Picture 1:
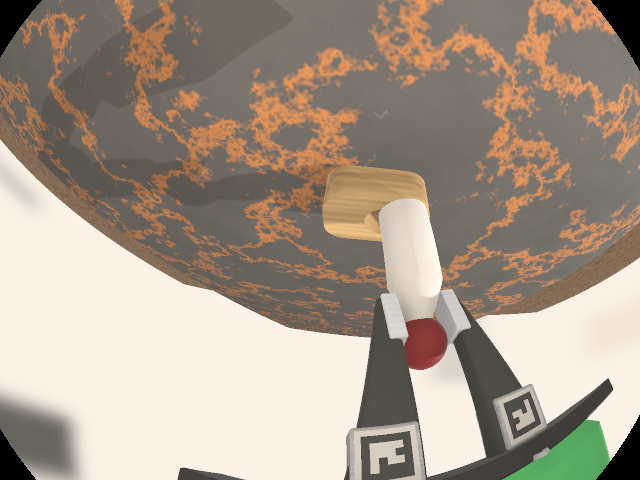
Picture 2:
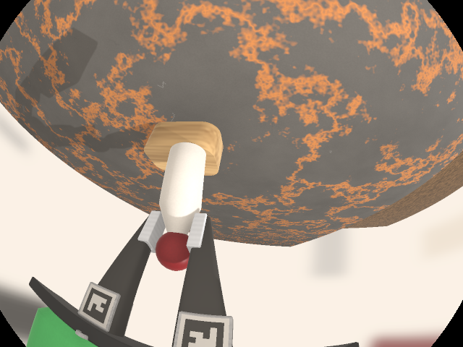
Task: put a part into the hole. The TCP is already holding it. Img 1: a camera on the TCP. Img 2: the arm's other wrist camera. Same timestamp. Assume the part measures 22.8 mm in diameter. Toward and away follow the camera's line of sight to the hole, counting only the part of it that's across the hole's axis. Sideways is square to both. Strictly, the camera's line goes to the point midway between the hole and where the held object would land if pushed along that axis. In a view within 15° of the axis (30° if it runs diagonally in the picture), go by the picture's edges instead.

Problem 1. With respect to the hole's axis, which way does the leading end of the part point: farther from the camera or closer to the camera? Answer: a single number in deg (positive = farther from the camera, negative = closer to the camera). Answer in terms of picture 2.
4
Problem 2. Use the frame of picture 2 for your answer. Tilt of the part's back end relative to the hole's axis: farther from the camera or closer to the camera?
Closer
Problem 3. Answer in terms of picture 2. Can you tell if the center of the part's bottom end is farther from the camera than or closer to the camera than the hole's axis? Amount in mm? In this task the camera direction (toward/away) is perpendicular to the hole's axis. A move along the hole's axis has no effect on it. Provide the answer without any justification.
13.4 mm closer
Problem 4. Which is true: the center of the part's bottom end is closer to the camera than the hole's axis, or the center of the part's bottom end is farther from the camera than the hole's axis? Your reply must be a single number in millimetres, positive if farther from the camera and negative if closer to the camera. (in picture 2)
-13.4
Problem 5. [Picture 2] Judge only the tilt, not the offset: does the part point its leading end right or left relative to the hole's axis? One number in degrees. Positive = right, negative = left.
-7
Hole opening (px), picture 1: (387, 222)
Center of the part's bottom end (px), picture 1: (402, 212)
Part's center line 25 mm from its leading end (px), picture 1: (412, 263)
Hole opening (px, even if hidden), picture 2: (187, 160)
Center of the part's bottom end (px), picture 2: (188, 153)
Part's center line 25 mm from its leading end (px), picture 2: (182, 190)
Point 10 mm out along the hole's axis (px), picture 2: (183, 173)
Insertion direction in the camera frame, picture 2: [0.15, -0.88, 0.44]
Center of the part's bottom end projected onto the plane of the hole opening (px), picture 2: (188, 150)
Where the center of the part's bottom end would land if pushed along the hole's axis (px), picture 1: (402, 209)
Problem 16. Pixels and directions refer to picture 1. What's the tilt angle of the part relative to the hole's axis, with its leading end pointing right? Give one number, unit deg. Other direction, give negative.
-8
